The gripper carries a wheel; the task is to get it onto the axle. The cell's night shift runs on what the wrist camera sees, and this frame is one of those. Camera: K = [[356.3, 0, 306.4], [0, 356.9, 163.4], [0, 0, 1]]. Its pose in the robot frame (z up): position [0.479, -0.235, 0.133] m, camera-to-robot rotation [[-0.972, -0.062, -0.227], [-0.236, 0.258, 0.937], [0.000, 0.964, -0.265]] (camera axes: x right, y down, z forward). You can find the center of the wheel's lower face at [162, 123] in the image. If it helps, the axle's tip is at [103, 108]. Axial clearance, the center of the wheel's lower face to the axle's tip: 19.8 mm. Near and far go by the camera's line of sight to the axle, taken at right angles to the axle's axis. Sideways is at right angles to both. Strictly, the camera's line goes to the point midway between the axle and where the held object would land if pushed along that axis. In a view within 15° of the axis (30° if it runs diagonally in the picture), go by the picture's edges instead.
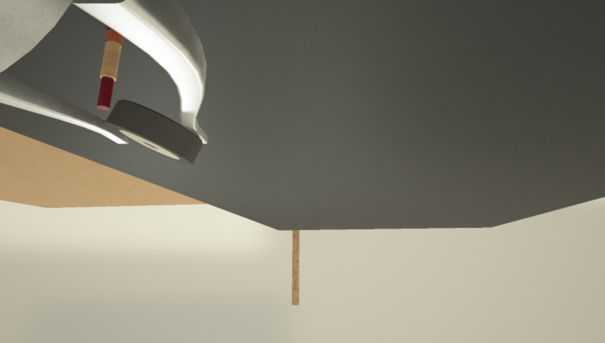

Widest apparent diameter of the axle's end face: 13 px
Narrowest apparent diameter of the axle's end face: 4 px
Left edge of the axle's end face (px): [96, 106]
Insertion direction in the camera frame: [0.00, -0.96, 0.27]
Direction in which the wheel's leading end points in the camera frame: [0.39, -0.89, 0.23]
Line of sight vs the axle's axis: 69 degrees
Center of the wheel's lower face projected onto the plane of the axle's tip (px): [167, 85]
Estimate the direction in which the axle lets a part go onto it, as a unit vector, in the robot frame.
[0.00, 0.00, -1.00]
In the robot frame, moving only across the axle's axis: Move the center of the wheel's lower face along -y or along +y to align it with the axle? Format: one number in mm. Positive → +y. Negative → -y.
36
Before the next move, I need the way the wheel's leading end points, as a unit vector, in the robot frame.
[-0.38, -0.11, -0.92]
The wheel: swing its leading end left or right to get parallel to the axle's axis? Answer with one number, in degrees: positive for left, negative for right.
20
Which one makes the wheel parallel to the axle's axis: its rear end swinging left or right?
Right
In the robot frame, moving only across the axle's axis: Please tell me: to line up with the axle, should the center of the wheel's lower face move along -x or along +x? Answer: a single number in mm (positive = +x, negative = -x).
39
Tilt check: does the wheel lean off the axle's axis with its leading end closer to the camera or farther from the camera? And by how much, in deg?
Closer, 12 degrees
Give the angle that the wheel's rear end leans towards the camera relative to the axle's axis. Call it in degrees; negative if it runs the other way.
-12
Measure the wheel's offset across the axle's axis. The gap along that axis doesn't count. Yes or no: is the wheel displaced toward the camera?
Yes
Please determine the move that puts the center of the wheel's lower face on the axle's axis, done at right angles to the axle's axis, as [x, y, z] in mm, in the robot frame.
[38.6, 36.4, 0.0]
